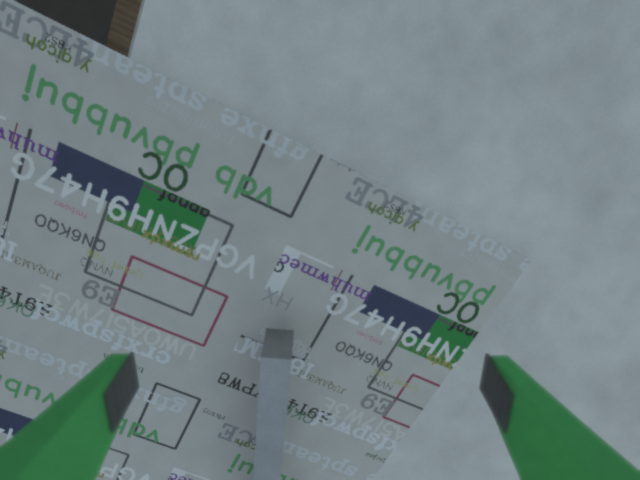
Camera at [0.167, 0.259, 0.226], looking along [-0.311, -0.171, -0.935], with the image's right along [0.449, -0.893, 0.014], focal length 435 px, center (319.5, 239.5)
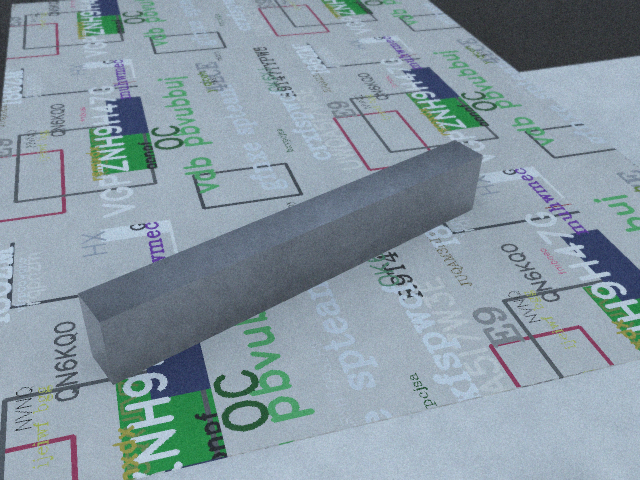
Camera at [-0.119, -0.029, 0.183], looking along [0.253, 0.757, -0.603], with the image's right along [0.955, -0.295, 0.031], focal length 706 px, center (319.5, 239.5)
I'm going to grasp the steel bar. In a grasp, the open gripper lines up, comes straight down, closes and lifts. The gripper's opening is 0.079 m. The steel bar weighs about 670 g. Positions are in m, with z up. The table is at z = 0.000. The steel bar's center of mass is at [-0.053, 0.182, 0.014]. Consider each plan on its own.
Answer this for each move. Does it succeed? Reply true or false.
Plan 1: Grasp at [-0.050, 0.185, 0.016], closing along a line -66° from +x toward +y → true
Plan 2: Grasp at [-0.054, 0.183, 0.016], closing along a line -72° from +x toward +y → true
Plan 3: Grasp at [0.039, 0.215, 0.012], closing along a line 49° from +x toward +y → false
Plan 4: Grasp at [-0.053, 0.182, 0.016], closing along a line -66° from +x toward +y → true
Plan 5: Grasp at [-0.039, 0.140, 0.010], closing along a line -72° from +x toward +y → false
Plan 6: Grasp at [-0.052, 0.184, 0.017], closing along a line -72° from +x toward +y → true
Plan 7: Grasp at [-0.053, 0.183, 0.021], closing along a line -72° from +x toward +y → true
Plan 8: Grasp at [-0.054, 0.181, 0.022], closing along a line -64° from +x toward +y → true
